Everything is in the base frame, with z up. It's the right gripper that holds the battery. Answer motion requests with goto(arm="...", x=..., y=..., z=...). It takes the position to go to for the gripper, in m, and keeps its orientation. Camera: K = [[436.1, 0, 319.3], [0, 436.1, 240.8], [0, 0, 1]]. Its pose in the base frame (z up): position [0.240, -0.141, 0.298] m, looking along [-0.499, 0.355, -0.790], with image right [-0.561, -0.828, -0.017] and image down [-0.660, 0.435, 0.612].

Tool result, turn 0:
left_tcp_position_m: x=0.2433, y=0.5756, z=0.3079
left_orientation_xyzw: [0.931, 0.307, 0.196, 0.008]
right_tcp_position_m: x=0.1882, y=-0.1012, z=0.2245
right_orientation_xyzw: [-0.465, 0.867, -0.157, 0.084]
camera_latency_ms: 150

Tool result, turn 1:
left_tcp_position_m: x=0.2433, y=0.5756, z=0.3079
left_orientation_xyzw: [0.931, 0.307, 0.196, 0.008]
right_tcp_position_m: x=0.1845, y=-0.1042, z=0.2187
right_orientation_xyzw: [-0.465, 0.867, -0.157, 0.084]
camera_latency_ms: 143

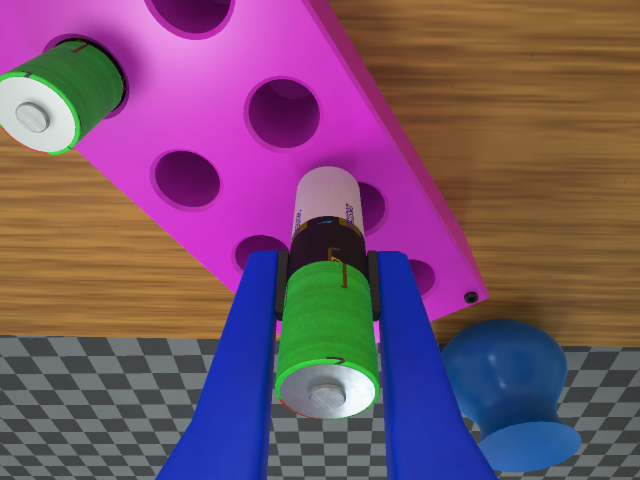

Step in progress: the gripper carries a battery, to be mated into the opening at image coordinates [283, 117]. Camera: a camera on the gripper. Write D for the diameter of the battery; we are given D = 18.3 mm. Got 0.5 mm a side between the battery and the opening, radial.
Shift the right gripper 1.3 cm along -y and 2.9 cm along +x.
goto(arm="right", x=0.2135, y=-0.1172, z=0.2187)
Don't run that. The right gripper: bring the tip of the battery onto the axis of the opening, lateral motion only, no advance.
goto(arm="right", x=0.2089, y=-0.1061, z=0.2187)
